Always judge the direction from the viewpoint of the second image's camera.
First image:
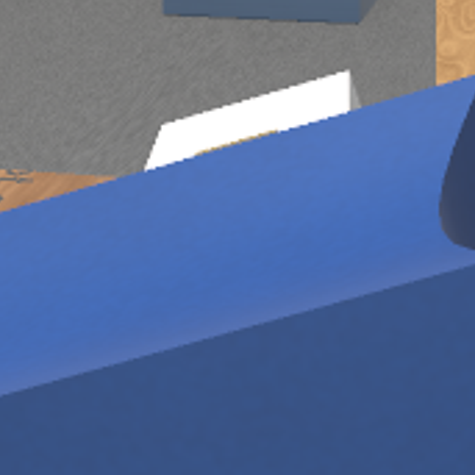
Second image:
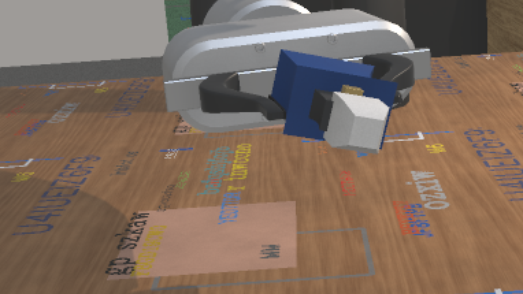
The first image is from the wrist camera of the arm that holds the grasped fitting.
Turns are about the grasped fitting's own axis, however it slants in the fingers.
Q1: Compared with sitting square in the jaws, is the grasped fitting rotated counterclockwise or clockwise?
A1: Clockwise

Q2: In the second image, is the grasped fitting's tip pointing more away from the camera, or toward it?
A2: Toward

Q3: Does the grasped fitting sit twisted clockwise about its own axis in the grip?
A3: Yes
